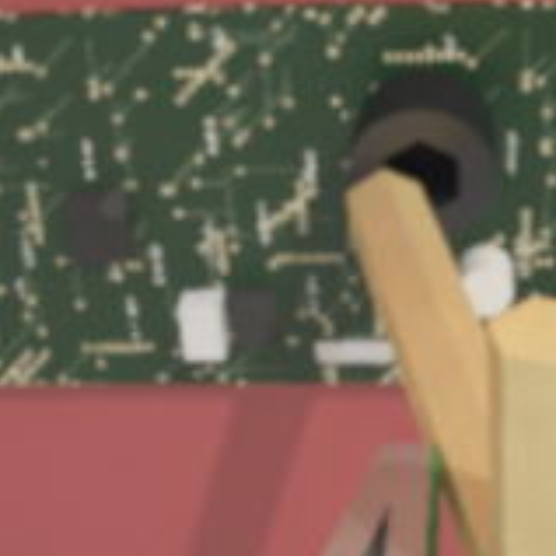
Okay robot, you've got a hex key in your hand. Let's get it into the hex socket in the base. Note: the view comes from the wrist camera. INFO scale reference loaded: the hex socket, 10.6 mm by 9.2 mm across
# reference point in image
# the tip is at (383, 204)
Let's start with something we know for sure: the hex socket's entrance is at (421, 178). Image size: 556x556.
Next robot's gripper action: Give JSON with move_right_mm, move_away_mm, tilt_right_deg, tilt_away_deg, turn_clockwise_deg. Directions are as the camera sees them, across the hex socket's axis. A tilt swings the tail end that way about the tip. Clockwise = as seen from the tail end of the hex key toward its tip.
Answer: {"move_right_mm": 4.2, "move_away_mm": -3.4, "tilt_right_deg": -13, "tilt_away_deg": 2, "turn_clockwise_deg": 0}
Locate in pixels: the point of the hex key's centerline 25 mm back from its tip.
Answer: (423, 304)
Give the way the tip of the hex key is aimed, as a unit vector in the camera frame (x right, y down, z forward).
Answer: [-0.28, -0.51, 0.81]
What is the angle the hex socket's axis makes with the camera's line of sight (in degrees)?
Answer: 26.3
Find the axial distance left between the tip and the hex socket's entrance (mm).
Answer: 1.2
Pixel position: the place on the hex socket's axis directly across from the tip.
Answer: (420, 183)
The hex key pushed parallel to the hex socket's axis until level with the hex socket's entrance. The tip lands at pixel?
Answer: (383, 199)
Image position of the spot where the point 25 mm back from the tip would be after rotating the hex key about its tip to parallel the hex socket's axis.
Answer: (369, 310)
